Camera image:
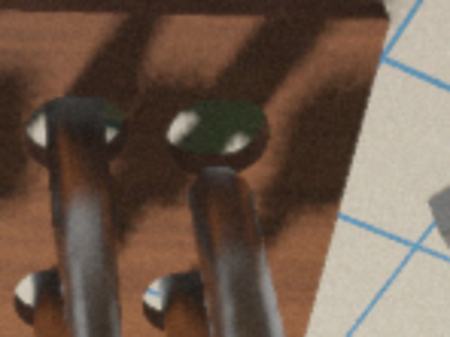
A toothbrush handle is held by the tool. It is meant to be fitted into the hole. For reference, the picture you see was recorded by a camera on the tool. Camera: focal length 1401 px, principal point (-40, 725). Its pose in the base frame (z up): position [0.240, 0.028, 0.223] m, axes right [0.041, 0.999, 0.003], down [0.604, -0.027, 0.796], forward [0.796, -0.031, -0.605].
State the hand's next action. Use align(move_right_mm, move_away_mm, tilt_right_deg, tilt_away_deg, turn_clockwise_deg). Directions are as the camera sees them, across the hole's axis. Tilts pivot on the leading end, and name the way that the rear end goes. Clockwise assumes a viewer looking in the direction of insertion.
align(1.5, 0.8, 0, 0, 0)

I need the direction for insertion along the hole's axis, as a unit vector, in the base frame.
[0.00, 0.00, -1.00]

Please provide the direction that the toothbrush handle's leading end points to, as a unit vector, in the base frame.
[0.00, 0.00, -1.00]

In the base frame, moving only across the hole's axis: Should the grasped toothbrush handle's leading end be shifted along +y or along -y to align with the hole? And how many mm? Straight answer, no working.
2 mm +y

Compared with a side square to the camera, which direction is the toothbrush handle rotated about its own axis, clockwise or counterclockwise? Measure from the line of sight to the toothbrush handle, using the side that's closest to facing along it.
clockwise

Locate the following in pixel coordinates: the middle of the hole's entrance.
(219, 138)

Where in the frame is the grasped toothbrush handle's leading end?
(216, 178)

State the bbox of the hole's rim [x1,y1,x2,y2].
[167, 99, 270, 174]

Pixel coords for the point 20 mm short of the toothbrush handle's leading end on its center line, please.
(233, 264)

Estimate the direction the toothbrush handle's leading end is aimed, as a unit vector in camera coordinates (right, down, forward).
[0.00, -0.80, 0.60]

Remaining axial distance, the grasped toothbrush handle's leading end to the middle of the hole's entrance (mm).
11 mm

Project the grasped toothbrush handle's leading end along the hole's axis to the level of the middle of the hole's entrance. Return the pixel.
(207, 136)

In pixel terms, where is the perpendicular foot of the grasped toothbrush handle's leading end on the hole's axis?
(227, 180)
